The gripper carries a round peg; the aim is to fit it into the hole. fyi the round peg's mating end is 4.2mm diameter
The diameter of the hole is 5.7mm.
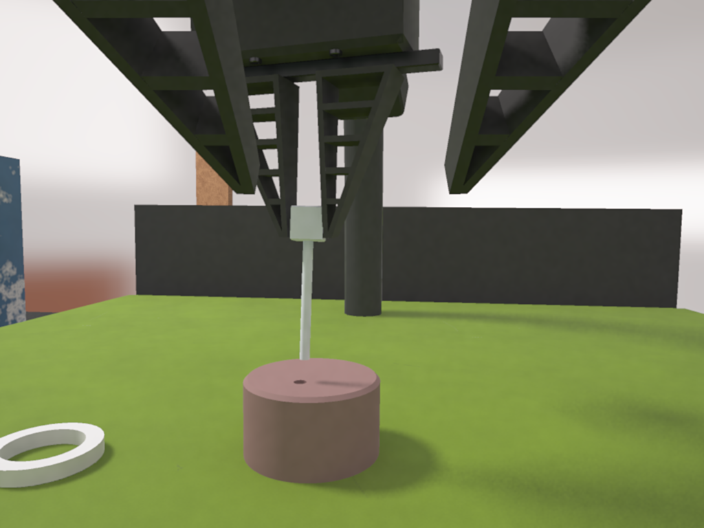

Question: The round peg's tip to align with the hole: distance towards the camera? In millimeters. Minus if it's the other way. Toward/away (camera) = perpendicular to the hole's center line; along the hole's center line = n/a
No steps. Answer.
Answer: 1.4

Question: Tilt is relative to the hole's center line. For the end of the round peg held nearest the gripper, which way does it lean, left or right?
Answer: right

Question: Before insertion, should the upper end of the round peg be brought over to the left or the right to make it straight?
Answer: left

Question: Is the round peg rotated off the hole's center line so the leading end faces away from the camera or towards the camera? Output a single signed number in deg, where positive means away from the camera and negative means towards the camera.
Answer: -3.4
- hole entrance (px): (300, 382)
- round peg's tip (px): (304, 359)
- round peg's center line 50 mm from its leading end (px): (308, 243)
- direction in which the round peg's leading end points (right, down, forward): [-0.03, 1.00, 0.01]
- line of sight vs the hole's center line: 72.3°
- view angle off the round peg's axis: 78.3°
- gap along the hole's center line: 9.6 mm
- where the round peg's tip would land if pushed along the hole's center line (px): (304, 380)
